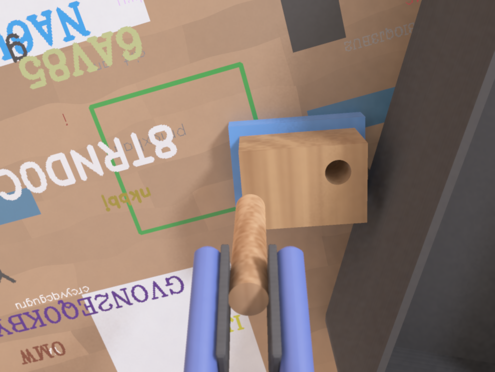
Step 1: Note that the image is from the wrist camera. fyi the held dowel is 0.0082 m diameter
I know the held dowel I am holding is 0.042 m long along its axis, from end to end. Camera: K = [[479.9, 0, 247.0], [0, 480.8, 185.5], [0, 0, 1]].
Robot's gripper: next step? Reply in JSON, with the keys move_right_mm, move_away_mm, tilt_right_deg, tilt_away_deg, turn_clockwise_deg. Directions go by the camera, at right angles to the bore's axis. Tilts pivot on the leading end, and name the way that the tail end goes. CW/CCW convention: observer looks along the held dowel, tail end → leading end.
{"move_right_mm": 28.8, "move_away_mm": 8.7, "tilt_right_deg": 2, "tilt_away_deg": -3, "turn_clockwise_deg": 0}
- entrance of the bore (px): [338, 172]
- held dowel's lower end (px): [250, 207]
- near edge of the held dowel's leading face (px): [246, 194]
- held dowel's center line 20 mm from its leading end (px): [249, 244]
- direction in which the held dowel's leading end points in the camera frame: [0.02, -0.40, 0.92]
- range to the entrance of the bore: 16.7 cm
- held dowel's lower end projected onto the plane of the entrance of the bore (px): [250, 171]
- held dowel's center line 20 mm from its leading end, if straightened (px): [250, 239]
